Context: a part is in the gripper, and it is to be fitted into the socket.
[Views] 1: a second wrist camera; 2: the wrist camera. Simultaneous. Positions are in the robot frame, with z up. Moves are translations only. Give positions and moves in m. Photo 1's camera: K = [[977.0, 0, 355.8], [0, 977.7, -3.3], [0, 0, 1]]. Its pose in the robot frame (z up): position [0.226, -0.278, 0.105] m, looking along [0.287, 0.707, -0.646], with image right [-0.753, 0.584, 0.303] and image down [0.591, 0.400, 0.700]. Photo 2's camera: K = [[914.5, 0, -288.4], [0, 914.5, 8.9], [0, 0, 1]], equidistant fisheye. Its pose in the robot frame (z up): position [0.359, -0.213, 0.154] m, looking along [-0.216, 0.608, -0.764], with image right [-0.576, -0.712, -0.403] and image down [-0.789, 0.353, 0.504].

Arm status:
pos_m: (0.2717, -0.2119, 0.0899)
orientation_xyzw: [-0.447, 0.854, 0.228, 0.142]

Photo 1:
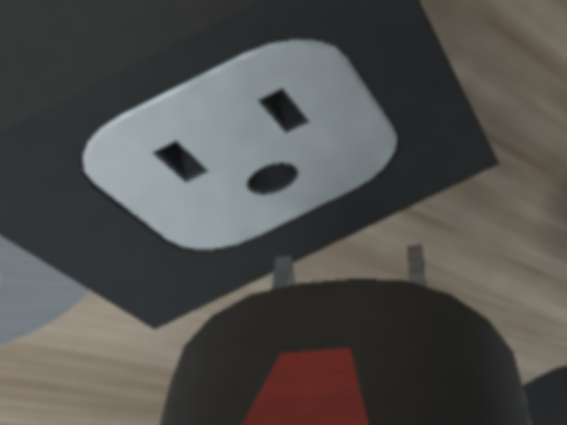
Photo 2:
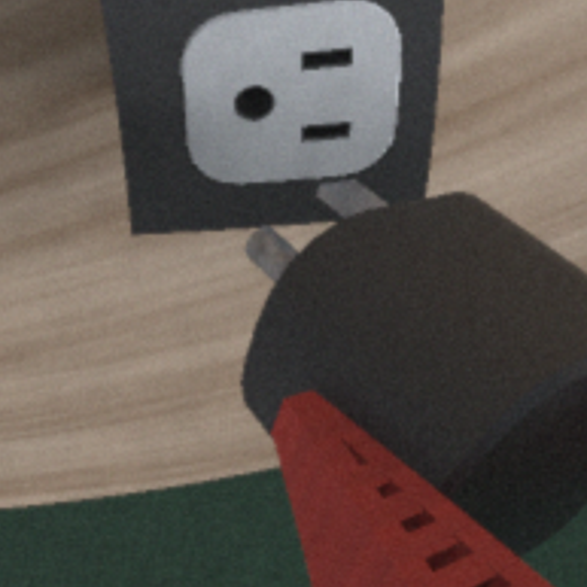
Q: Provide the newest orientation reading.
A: [-0.447, 0.854, 0.228, 0.142]
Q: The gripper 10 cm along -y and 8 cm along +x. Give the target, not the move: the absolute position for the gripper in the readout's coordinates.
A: (0.3517, -0.3119, 0.0899)
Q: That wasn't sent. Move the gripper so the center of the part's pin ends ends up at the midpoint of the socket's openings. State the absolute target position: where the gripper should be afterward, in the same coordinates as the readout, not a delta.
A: (0.2764, -0.2152, 0.0681)
